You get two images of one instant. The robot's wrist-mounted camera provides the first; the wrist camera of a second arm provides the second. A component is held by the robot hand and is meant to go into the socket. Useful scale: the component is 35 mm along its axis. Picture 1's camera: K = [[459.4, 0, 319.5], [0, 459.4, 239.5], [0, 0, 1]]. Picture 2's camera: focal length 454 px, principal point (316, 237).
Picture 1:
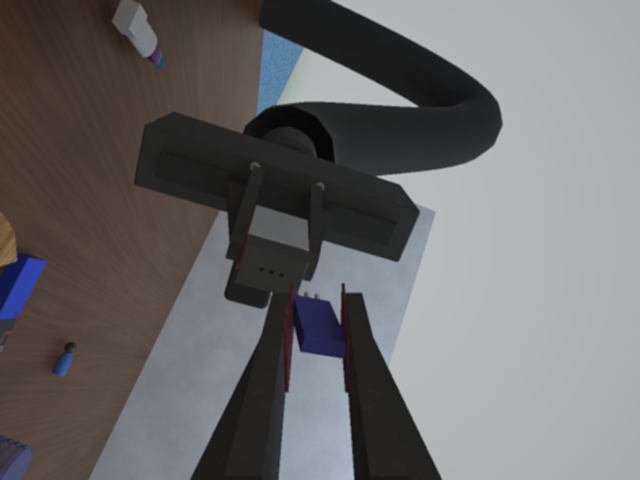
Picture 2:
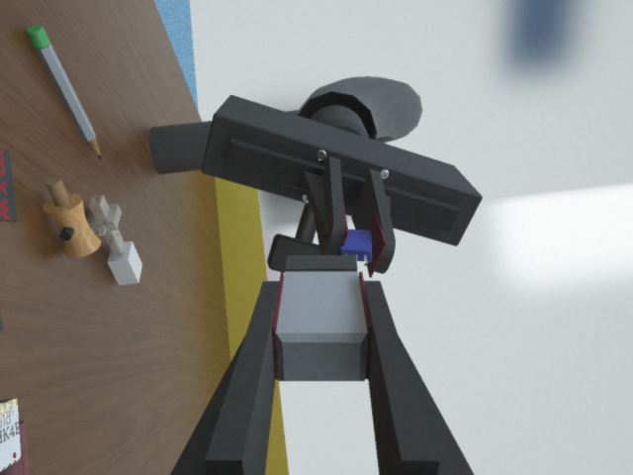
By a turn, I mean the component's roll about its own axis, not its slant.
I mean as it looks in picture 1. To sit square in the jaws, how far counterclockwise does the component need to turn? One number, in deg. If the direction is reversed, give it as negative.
15.0
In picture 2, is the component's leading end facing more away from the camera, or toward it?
Toward
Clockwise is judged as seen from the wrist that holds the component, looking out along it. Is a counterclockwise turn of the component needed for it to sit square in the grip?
Yes
